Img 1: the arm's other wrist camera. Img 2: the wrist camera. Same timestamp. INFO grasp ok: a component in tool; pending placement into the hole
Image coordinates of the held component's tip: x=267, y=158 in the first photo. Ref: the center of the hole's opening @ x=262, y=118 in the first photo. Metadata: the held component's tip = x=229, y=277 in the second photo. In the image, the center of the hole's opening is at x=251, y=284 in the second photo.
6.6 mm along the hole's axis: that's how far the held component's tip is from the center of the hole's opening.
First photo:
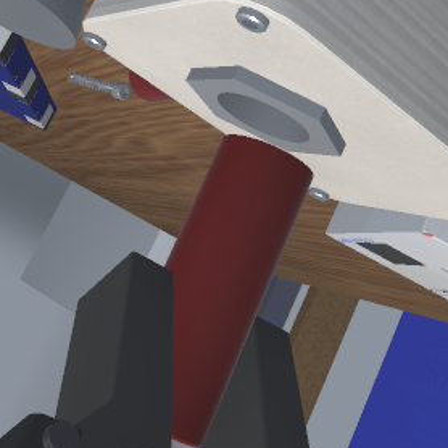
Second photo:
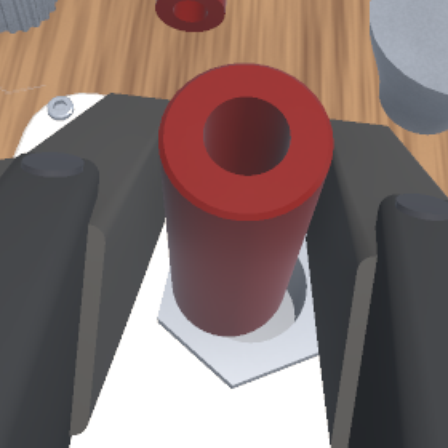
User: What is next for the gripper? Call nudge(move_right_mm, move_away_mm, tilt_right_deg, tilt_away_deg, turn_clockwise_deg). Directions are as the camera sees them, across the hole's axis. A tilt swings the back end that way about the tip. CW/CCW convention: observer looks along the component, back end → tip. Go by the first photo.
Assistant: nudge(-4.0, -0.7, -2, 2, 0)
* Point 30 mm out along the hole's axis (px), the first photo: x=195, y=260
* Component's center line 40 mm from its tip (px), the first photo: x=180, y=357
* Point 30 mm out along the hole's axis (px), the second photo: x=265, y=215
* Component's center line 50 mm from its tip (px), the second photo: x=246, y=144
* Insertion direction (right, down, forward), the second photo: [-0.12, 0.56, 0.82]
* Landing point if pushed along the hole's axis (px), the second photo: x=227, y=290
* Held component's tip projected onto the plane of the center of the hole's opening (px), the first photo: x=281, y=128
